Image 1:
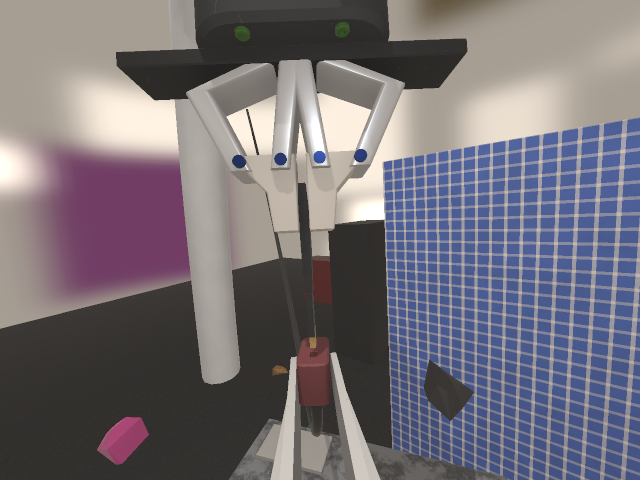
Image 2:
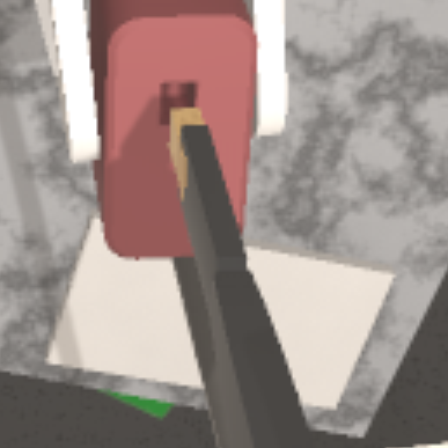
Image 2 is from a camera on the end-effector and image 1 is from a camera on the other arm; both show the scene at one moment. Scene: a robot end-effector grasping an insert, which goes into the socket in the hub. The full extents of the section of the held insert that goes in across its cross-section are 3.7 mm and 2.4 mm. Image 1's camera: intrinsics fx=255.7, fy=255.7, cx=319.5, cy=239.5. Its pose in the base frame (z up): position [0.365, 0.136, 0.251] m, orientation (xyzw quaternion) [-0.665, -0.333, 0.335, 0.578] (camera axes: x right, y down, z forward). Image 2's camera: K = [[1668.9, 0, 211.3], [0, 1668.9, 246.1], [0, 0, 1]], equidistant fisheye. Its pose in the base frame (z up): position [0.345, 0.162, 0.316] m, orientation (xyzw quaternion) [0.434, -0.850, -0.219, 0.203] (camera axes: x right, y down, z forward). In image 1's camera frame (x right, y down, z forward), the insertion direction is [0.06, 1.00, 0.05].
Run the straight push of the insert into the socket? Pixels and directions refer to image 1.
Yes. It's lined up and straight, so push it straight in.
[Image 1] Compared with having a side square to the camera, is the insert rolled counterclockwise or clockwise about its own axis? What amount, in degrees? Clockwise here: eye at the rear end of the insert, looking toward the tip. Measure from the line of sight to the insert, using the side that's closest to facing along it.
Can't tell exactly from this view: probably between 29° clockwise and 23° counterclockwise. A closer look or another angle would help.
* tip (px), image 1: [313, 346]
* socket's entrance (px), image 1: [313, 353]
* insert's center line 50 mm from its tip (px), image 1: [304, 223]
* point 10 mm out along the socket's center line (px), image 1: [312, 329]
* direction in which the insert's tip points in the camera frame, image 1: [0.07, 1.00, 0.05]
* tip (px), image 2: [183, 126]
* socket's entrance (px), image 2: [178, 105]
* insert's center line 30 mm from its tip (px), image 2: [248, 361]
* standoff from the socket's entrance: 3.3 mm
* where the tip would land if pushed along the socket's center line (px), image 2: [178, 104]
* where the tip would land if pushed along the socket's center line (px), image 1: [313, 353]
